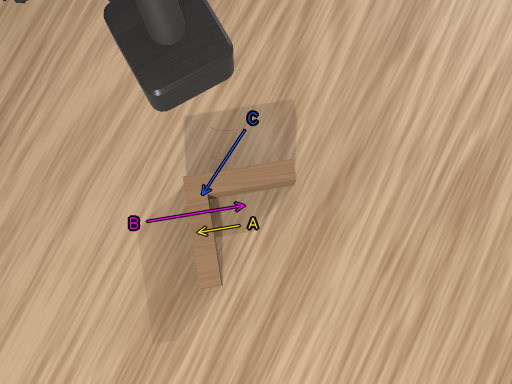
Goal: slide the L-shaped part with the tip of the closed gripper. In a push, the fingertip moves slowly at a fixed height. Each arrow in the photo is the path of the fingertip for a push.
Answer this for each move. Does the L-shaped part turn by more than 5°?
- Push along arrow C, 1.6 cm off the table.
Yes
